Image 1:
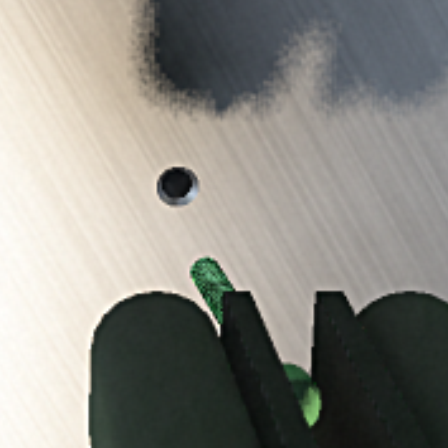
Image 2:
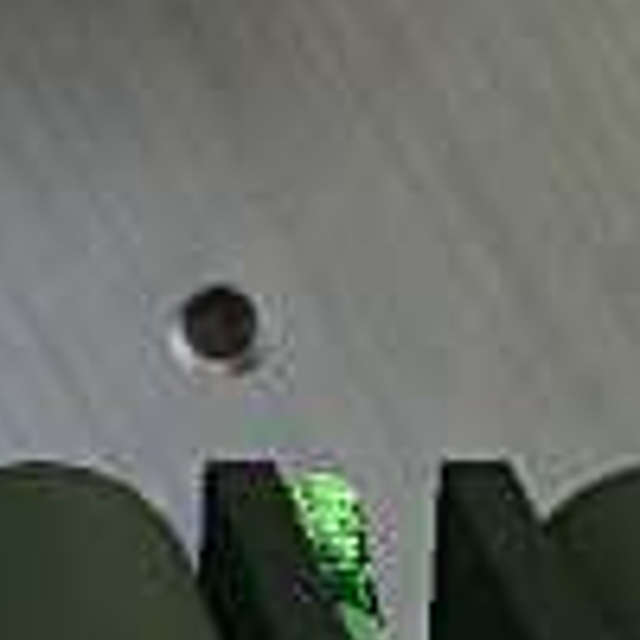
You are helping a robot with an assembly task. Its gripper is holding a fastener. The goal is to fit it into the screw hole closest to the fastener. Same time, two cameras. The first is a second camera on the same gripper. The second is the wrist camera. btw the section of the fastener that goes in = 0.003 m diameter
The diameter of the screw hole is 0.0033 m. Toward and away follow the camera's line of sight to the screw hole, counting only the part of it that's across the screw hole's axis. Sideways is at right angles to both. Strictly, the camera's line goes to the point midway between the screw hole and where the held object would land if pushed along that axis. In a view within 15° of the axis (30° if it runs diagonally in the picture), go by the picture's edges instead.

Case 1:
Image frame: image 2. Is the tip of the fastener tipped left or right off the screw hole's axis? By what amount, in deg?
right, 5.9°
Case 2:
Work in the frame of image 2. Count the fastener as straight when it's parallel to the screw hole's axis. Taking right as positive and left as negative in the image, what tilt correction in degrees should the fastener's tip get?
-5.9°
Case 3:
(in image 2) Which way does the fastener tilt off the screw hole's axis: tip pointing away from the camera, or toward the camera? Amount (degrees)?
away, 7.5°
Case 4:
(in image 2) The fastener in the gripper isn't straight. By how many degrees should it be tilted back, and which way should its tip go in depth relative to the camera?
7.5°, tip toward the camera
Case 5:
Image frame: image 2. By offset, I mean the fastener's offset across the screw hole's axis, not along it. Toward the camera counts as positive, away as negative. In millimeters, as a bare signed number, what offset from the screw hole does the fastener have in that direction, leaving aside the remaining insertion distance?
0.7
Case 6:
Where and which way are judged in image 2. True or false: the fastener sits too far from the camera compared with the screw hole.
False
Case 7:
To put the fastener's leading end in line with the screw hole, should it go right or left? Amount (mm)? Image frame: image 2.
left, 0.6 mm
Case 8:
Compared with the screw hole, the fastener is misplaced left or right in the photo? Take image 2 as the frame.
Right
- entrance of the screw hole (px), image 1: [177, 186]
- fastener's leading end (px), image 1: [204, 270]
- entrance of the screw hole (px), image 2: [222, 330]
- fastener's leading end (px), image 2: [319, 509]
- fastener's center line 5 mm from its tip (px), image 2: [328, 563]
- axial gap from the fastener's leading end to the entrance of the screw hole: 17.8 mm
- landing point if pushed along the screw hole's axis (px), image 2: [229, 310]
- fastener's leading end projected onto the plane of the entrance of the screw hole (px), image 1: [175, 194]
